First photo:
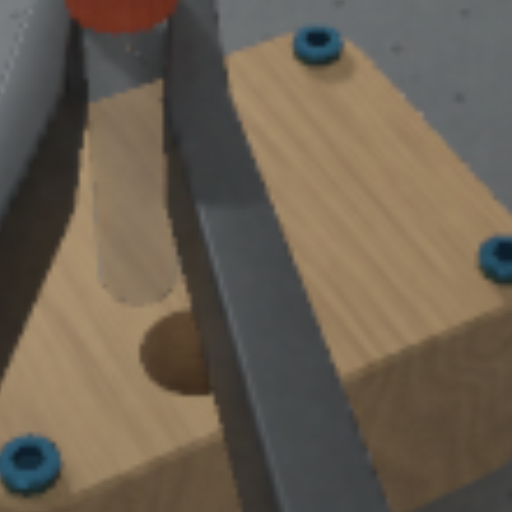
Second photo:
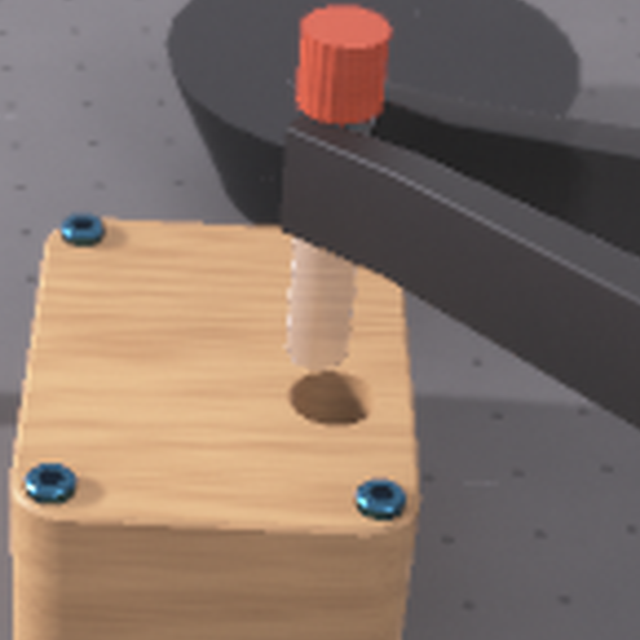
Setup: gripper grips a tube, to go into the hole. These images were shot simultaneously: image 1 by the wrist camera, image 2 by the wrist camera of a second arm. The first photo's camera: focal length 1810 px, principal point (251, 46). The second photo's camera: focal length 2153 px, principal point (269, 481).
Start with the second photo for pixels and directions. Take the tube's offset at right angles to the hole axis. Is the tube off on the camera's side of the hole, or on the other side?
the camera's side

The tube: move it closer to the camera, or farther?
Farther

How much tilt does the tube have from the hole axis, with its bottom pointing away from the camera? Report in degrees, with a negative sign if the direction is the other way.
0

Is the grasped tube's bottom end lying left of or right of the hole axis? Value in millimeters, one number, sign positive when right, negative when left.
-2.8

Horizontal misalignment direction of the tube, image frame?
left
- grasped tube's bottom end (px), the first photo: (139, 279)
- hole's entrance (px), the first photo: (195, 351)
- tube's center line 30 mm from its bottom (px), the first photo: (126, 66)
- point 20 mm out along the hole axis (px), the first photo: (191, 224)
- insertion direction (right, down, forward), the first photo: [0.00, 0.76, 0.65]
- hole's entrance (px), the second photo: (333, 398)
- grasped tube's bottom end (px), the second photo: (316, 353)
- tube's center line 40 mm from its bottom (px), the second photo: (340, 90)
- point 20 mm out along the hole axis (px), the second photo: (344, 279)
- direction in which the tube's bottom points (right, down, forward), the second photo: [-0.06, 0.76, 0.64]
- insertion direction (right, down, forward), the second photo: [-0.06, 0.76, 0.64]
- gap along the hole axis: 11.2 mm
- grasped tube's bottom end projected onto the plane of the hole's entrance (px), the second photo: (310, 418)
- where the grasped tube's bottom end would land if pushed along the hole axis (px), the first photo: (143, 348)
